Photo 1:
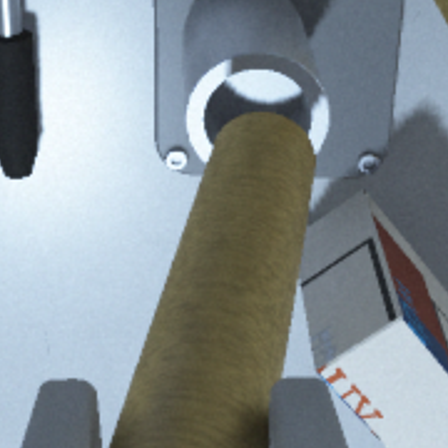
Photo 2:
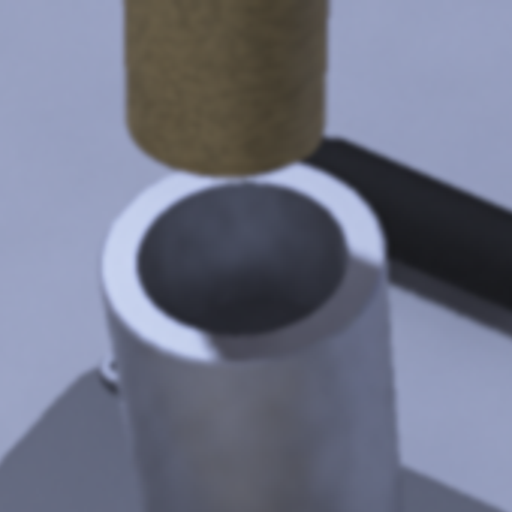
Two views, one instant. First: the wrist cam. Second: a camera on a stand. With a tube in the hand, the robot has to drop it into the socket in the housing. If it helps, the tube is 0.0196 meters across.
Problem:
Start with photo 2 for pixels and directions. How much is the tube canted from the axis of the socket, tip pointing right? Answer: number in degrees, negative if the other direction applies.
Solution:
-6
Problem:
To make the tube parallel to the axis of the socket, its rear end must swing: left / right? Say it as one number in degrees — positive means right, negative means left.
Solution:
-6
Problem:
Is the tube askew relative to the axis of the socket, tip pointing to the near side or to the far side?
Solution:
Near side
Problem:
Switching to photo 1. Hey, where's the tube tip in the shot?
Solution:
[263, 159]
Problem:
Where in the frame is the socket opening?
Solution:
[257, 119]
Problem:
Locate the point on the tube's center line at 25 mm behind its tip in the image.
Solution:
[248, 222]
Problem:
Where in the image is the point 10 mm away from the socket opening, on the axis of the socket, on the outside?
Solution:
[261, 139]
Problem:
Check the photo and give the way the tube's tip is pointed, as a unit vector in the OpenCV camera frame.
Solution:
[0.19, -0.66, 0.72]
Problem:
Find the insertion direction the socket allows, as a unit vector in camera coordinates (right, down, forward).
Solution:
[0.02, -0.67, 0.74]
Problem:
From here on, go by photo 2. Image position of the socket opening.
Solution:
[242, 257]
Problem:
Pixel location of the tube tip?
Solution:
[226, 119]
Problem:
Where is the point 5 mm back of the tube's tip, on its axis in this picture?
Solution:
[226, 77]
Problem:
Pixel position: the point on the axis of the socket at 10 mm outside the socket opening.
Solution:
[233, 187]
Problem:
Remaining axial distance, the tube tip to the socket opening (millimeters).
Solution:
19.1 mm
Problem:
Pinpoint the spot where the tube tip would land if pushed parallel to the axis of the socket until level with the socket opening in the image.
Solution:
[242, 256]
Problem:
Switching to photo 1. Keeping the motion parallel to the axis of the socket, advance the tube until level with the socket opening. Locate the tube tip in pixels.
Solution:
[257, 119]
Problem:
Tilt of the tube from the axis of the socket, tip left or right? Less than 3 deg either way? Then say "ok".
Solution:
Right
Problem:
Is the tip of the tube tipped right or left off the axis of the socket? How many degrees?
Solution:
10 deg right
